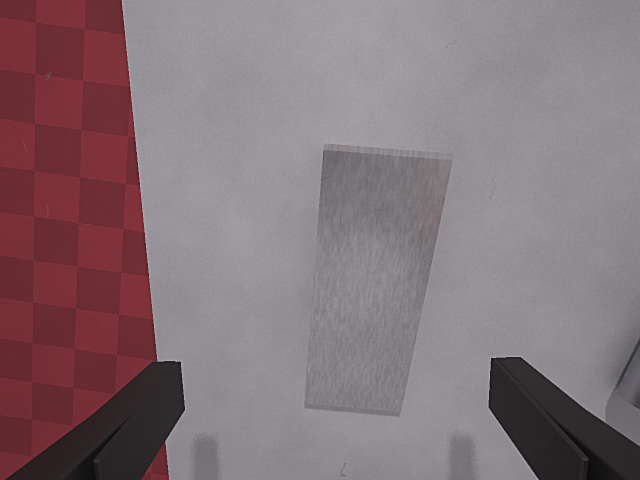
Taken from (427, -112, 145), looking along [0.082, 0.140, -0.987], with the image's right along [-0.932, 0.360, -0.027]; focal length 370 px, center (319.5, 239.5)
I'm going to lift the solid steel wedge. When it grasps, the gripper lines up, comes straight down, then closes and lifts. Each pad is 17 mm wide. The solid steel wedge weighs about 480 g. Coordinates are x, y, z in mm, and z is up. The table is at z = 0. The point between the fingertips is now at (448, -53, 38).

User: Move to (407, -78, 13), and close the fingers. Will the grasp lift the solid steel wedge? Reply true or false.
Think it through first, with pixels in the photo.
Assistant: Open fingertips: (283, 250) and (548, 245)
Their height above the table: 13 mm
Way in: clear.
The fingers overlap it by 8 mm from their tips.
Width at the pads: 40 mm
Once gripped, the pads press on it head-on.
Weight: about 480 g
Center of mass: (370, 257), 4 mm horizontally from the middle of where it's gripped
The pads can hold that.
Answer: true
